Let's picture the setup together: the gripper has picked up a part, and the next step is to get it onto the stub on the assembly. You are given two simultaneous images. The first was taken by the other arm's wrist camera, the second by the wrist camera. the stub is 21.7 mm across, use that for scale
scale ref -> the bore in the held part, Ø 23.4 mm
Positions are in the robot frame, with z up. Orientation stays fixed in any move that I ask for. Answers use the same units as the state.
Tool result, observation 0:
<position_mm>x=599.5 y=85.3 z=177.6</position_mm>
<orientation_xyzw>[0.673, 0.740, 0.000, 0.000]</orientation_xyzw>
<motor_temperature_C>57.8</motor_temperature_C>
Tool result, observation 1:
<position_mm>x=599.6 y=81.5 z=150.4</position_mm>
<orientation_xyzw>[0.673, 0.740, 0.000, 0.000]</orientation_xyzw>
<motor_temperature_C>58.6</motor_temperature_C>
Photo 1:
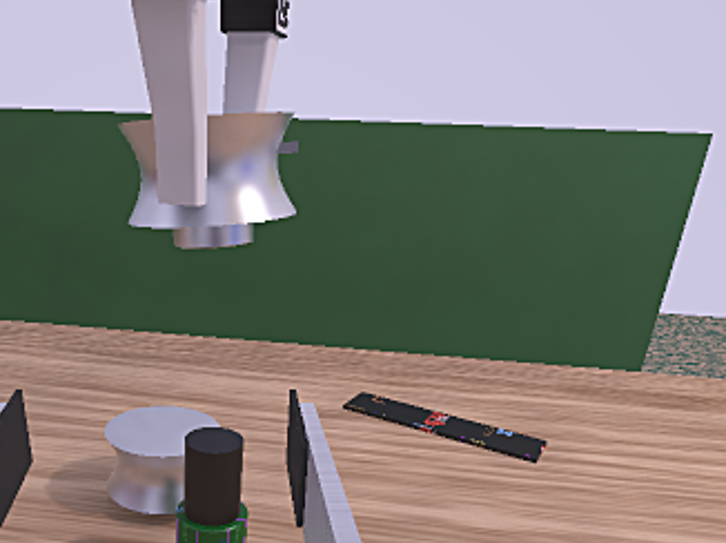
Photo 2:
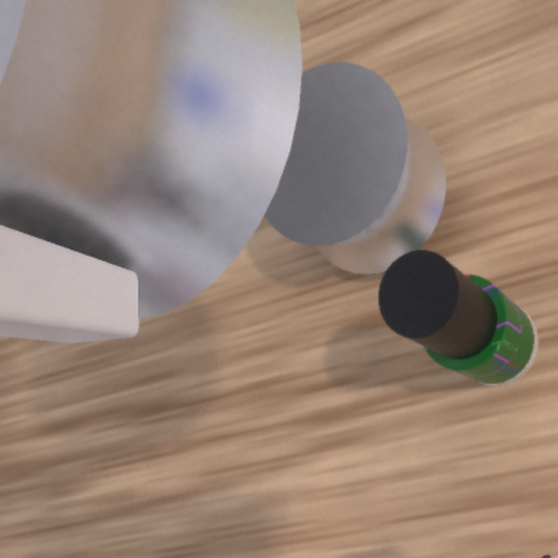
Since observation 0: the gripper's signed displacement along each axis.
x=0.1 y=-3.8 z=-27.2
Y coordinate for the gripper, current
81.5 mm
